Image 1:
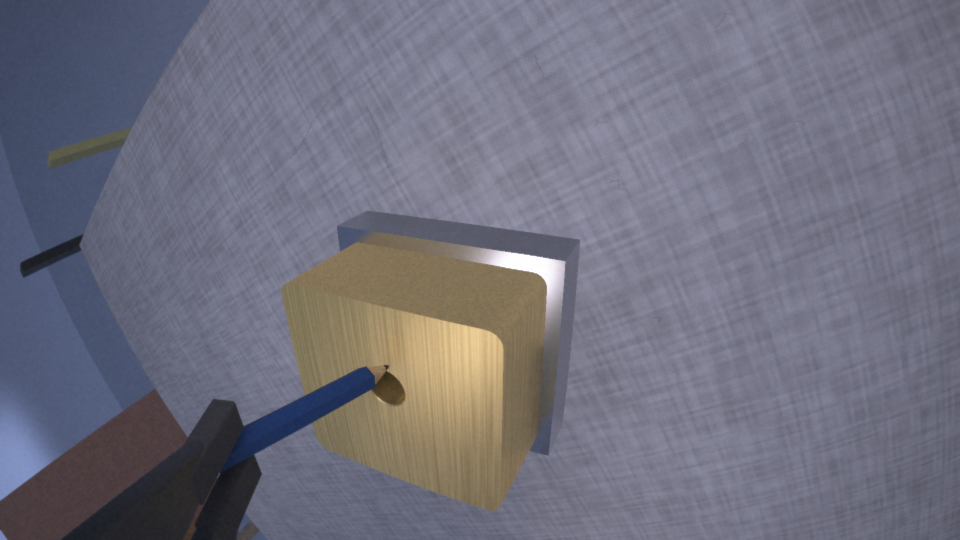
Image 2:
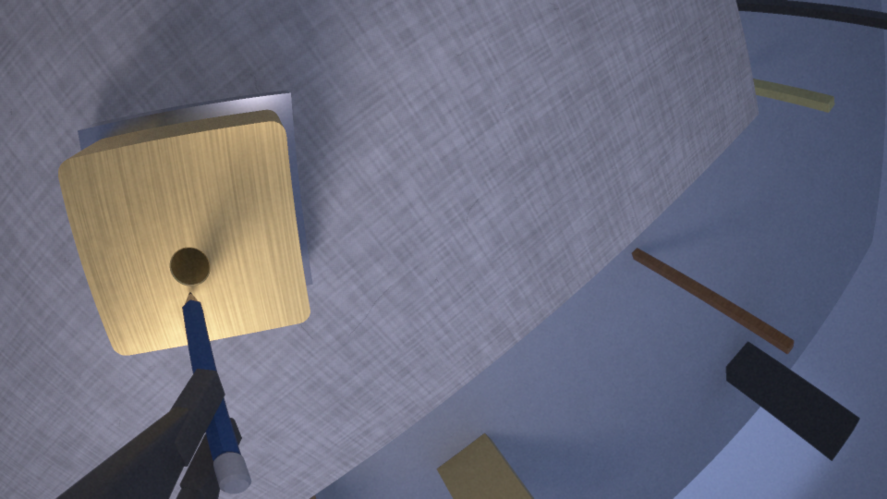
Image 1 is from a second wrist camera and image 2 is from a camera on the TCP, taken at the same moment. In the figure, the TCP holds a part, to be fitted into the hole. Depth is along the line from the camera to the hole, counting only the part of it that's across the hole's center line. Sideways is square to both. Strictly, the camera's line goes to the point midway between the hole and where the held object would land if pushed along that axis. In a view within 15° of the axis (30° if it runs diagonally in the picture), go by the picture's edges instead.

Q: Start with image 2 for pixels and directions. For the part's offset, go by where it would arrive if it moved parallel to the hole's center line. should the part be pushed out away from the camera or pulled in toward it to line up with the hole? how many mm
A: pulled in toward the camera, 11 mm
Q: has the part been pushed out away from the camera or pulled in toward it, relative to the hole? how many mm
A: pushed out away from the camera, 11 mm
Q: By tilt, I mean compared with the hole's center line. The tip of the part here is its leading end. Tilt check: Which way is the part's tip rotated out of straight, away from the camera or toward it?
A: The tip is rotated 3° toward the camera.
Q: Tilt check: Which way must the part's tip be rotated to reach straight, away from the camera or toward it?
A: The tip must be rotated 3° away from the camera.
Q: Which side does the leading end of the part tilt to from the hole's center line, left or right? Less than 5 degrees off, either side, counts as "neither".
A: Left
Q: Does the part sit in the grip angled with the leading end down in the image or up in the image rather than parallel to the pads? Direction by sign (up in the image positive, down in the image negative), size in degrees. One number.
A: 8
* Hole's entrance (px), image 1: (385, 388)
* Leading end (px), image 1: (388, 366)
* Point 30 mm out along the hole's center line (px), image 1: (335, 439)
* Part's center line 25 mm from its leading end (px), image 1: (335, 394)
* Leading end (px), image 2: (190, 293)
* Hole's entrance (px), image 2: (189, 267)
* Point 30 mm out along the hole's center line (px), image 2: (181, 305)
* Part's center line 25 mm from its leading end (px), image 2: (197, 332)
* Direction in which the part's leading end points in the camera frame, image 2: [-0.53, -0.47, 0.71]
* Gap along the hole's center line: 0 mm
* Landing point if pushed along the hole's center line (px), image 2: (190, 292)
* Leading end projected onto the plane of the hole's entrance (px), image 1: (388, 365)
